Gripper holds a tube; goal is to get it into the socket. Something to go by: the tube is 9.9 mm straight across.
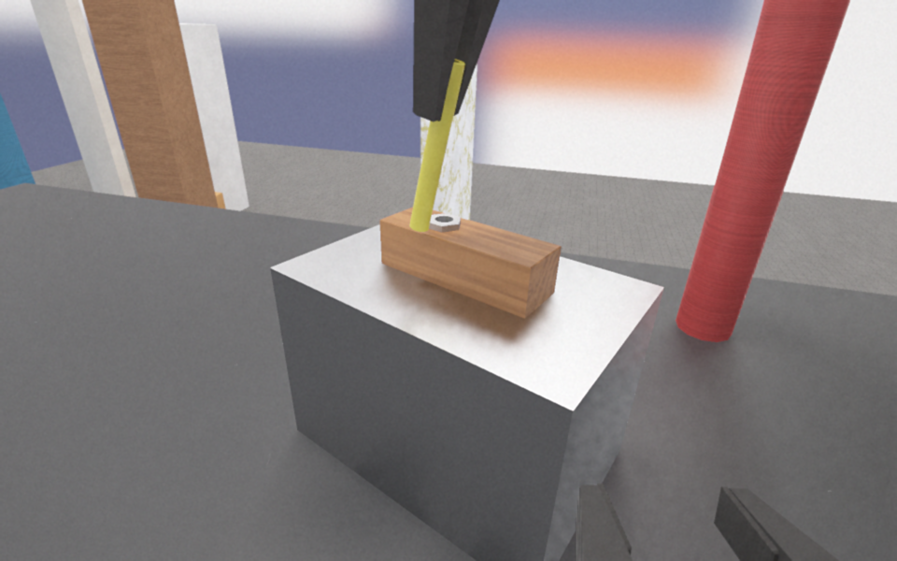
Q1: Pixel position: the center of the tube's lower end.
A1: [419, 226]
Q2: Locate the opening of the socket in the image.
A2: [444, 219]
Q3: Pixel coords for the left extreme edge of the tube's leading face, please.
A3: [409, 225]
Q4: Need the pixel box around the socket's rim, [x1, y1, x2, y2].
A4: [434, 215, 453, 222]
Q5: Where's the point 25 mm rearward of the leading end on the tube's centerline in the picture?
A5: [428, 181]
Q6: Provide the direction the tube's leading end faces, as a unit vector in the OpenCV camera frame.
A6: [-0.21, 0.81, 0.55]
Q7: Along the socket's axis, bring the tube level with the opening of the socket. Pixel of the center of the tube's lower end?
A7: [419, 229]
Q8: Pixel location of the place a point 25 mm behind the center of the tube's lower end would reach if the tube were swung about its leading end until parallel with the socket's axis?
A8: [419, 178]
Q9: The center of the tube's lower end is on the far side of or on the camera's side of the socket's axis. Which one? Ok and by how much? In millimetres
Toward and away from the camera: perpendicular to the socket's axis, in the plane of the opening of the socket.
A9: 15.1 mm to the camera's side
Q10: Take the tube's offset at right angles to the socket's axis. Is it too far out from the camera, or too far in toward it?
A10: Too far in toward the camera, 15.1 mm.
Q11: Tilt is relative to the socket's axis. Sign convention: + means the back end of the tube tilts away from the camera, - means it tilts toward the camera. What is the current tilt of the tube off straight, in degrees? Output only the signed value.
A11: -6.9
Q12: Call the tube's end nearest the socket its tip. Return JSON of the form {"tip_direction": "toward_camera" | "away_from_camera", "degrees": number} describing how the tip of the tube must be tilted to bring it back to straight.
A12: {"tip_direction": "toward_camera", "degrees": 6.9}
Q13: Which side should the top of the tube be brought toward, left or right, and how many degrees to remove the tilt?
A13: Left, 10.7°
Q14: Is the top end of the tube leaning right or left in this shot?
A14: Right.
